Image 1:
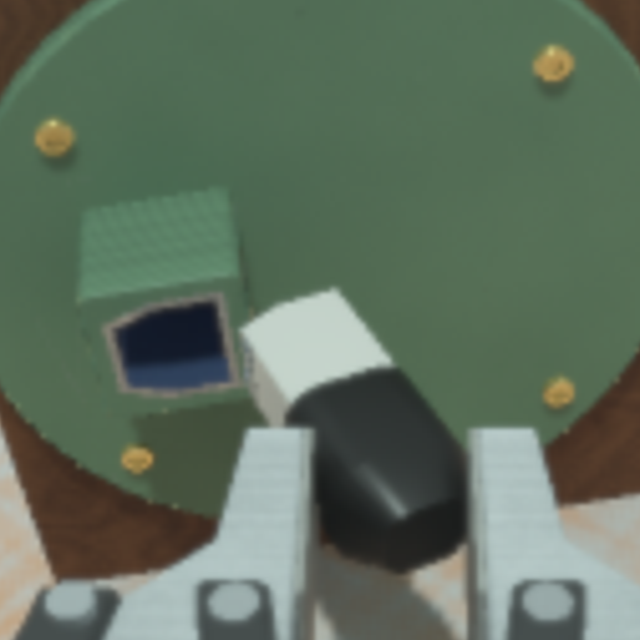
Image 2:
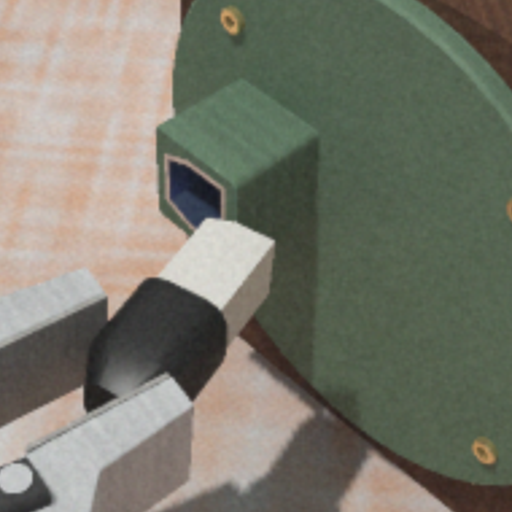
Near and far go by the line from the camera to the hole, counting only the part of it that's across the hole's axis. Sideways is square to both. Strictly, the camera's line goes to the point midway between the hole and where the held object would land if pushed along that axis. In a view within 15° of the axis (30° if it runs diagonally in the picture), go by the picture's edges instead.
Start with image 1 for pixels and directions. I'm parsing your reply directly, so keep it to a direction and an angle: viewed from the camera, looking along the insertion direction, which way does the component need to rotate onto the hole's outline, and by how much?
counterclockwise 5°
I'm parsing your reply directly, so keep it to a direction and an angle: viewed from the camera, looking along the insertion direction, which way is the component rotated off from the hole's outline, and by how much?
clockwise 5°
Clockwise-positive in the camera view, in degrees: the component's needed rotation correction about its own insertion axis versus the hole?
-5°
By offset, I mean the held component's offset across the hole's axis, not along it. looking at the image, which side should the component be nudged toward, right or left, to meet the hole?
left
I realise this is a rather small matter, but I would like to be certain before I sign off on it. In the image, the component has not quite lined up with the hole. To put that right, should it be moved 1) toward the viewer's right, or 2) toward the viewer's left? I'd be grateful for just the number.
2
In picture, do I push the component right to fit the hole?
No
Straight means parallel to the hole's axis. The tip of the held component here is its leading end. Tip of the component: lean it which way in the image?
Right
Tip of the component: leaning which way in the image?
Left
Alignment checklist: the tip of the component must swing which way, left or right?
right
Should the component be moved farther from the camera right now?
Yes
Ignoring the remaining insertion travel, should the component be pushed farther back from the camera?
Yes.
